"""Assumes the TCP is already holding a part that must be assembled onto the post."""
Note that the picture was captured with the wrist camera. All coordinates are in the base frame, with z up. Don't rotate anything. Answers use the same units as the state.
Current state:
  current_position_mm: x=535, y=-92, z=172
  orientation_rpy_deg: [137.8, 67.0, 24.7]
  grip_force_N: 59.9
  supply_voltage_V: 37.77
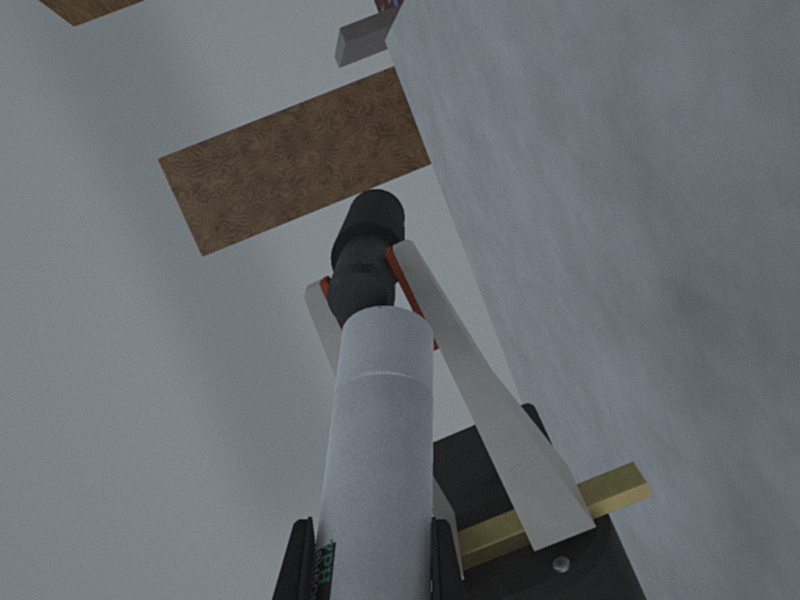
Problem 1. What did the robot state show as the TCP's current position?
x=535, y=-92, z=172
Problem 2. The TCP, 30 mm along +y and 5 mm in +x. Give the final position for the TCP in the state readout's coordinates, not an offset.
x=540, y=-62, z=172
